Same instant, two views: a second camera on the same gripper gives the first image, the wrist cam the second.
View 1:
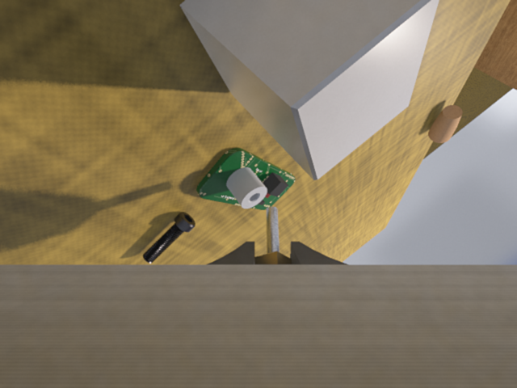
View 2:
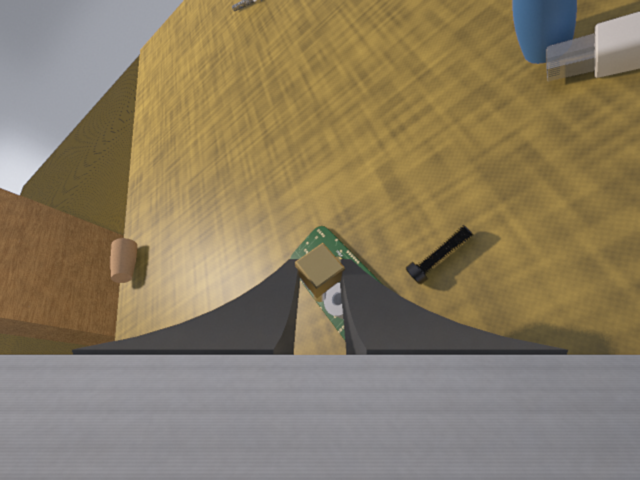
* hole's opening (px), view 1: [254, 197]
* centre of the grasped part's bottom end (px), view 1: [271, 209]
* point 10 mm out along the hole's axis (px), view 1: [267, 214]
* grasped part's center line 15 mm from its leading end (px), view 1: [272, 242]
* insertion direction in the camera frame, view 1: [-0.56, -0.70, 0.45]
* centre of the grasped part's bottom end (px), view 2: [319, 296]
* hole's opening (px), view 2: [338, 298]
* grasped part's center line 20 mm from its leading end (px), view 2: [319, 278]
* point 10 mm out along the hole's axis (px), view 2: [324, 292]
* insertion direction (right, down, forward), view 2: [0.56, 0.37, 0.74]
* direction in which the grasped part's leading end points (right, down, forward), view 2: [0.00, 0.45, 0.89]
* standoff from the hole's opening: 9.4 mm
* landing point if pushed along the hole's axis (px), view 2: [332, 301]
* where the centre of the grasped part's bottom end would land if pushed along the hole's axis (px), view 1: [259, 194]

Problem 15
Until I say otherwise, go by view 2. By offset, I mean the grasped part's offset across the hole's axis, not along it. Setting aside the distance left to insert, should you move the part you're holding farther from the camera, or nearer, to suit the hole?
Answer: Nearer

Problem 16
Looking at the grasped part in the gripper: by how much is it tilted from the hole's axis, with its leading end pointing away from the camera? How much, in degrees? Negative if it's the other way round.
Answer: 30

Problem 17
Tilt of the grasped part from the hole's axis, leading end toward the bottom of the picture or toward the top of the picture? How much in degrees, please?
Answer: down, 16 degrees

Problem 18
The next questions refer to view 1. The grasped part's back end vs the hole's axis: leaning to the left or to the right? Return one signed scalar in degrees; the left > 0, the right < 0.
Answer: 32

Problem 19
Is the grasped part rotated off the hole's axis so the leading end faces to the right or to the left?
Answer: right
